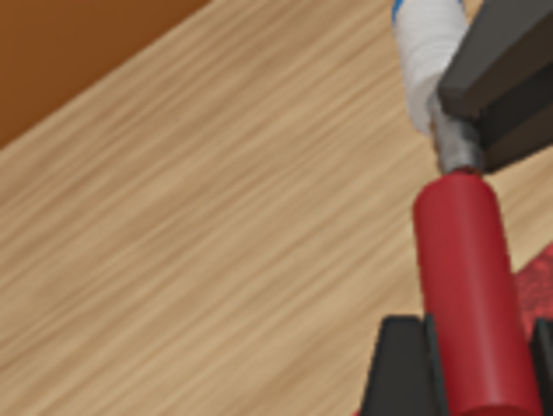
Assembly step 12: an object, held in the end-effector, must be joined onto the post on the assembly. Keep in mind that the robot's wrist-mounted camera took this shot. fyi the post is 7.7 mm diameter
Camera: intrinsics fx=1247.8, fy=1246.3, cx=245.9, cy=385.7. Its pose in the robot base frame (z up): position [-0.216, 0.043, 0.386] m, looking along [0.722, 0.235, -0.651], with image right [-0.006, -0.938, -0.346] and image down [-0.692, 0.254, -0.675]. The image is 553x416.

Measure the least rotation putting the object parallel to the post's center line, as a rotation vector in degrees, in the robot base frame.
[0, 6, 2]
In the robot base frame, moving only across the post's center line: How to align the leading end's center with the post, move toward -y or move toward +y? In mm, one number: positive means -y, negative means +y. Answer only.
2
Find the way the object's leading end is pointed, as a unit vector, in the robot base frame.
[1.00, -0.03, -0.01]
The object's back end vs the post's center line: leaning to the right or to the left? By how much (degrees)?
1 degree left
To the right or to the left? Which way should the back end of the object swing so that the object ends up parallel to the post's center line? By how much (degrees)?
1 degree right
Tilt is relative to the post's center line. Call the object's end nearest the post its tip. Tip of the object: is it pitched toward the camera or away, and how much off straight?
Toward, 6°
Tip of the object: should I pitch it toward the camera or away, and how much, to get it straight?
Away, 6°
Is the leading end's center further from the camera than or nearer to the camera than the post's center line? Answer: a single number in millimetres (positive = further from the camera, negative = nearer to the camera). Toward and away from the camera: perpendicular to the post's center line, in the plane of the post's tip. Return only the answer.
-2
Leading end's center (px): [454, 208]
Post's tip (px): [464, 182]
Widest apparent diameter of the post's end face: 39 px
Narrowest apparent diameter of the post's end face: 34 px
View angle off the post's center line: 29 degrees
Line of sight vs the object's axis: 37 degrees
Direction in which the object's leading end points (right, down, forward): [0.02, -0.69, 0.72]
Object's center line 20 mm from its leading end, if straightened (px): [469, 281]
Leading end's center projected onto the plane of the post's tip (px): [448, 176]
